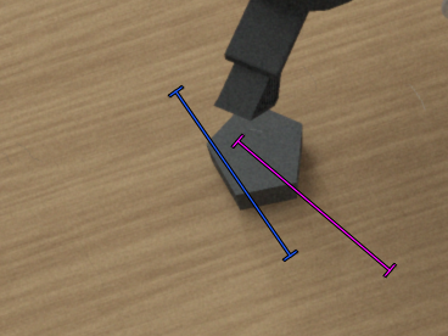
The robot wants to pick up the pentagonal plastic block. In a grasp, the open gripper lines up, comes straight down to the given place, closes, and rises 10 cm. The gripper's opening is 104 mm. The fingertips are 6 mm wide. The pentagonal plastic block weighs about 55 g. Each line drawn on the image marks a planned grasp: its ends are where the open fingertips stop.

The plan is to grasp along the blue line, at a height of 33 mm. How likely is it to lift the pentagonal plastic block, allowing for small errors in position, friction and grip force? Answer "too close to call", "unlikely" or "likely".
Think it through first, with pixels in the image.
Open fingertips: (175, 91) and (290, 255)
Way in: clear.
The fingers overlap it by 4 mm from their tips.
Width at the pads: 34 mm
Once gripped, the pads press on it about 20° from head-on.
Weight: about 55 g
Center of mass: (259, 158), 17 mm horizontally from the middle of where it's gripped
The pads can hold that.
Answer: likely
